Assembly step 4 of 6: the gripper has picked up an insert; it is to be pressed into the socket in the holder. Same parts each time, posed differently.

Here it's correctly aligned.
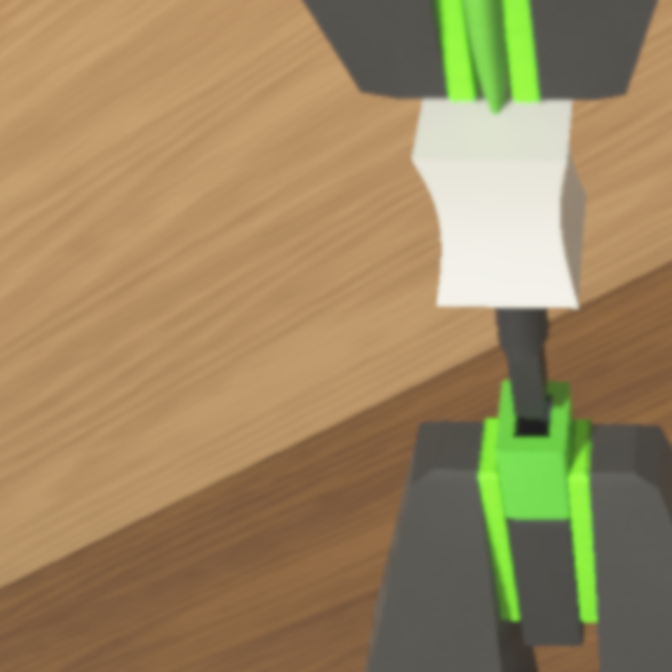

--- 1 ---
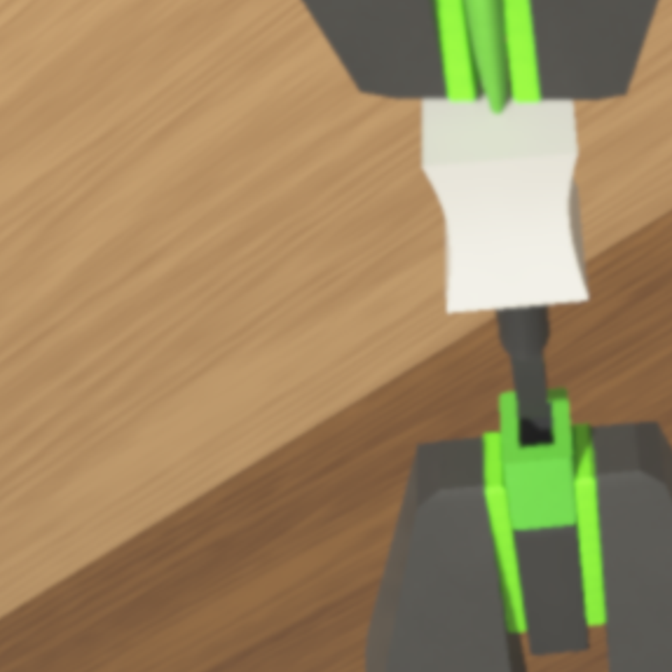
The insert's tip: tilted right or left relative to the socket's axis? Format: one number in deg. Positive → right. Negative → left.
0.1

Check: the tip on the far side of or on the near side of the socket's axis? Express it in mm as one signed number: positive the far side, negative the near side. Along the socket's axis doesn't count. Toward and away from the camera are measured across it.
0
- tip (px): [532, 399]
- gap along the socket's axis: 4 mm

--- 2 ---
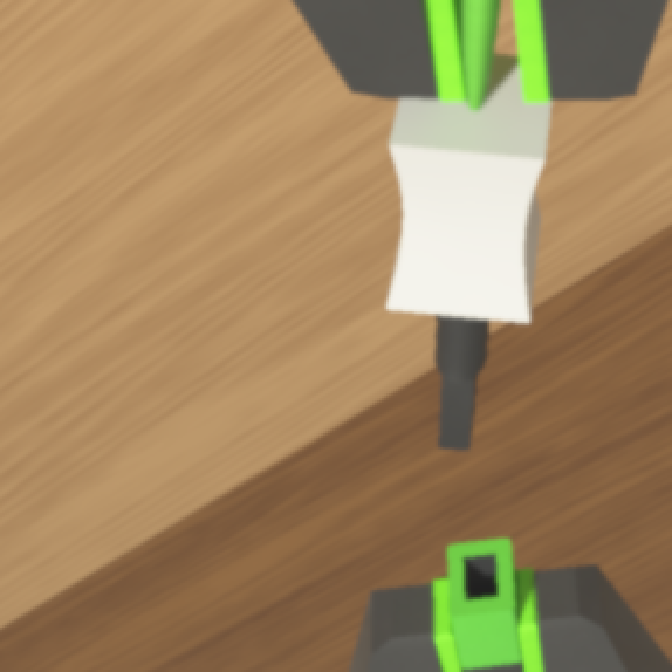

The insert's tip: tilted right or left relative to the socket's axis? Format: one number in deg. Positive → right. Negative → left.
-8.6

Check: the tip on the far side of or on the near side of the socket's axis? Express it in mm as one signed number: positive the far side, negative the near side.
1
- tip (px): [456, 432]
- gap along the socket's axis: 28 mm

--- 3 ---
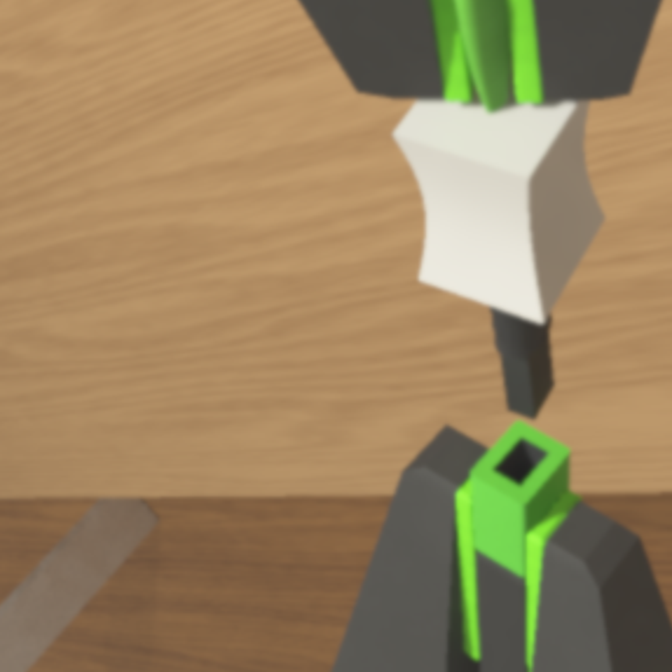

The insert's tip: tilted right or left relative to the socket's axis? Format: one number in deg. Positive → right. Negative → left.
3.5

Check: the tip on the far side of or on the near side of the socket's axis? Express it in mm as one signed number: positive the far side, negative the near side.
1

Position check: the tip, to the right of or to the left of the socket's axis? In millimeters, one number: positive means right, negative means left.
1
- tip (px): [531, 399]
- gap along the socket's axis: 10 mm

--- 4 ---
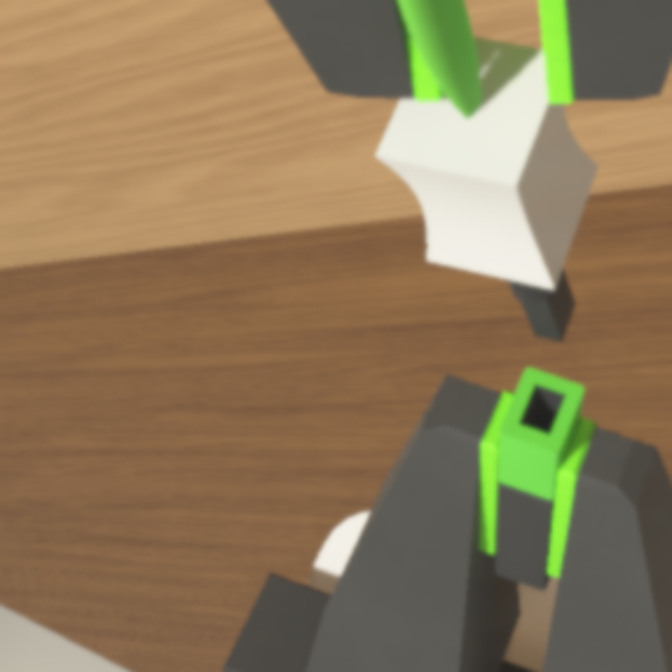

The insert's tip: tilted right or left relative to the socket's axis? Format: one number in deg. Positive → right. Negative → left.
11.5

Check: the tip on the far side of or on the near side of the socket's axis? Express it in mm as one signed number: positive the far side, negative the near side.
3

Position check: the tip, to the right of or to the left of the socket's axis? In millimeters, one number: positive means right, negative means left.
1
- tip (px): [555, 320]
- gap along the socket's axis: 15 mm

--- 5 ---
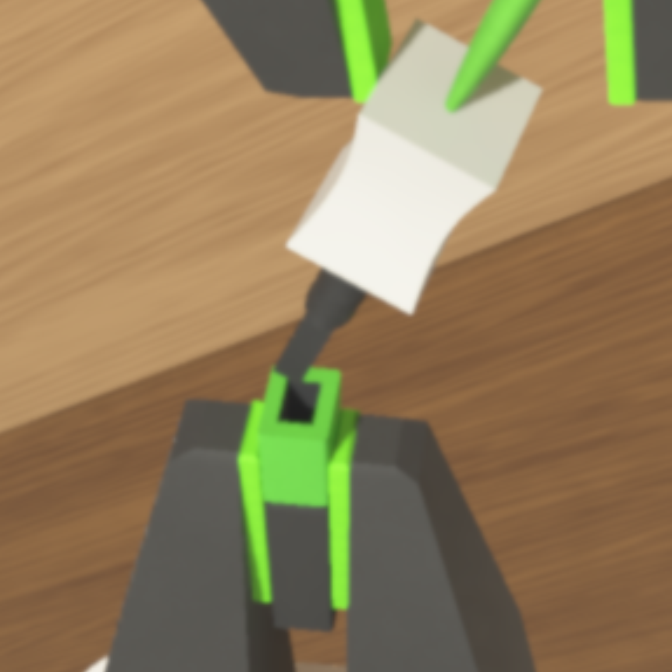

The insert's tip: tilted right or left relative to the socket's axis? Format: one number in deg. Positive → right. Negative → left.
-19.3

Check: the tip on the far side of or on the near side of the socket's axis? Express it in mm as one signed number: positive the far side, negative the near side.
0

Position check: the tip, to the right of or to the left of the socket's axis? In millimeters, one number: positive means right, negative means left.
0
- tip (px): [294, 362]
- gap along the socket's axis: 7 mm

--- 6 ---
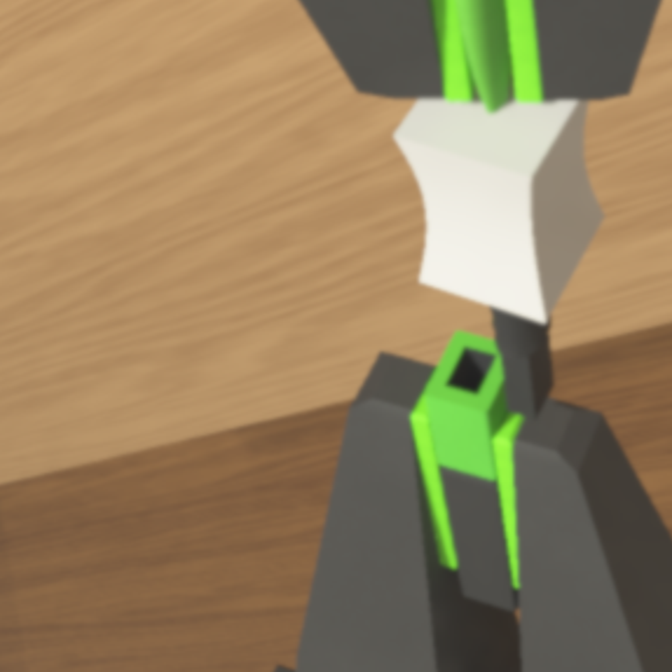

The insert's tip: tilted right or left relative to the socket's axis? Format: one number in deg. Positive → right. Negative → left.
0.0

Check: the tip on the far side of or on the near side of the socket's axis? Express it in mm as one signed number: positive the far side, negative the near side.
-5

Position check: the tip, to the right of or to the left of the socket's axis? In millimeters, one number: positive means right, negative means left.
6
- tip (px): [531, 399]
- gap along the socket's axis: 0 mm

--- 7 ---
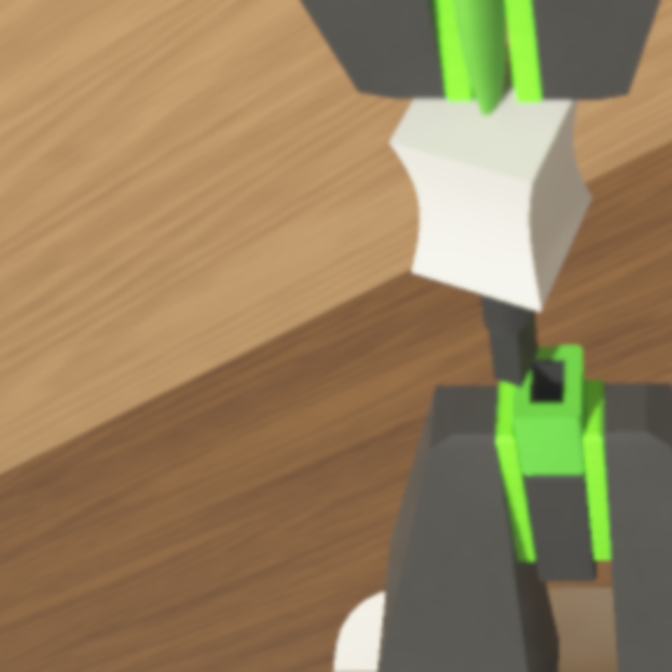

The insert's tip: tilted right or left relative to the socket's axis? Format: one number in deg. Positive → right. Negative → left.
-1.6

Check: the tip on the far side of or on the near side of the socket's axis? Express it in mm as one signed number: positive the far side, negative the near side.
0

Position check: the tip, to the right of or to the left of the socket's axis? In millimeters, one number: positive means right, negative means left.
-3
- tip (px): [516, 366]
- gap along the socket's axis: 5 mm
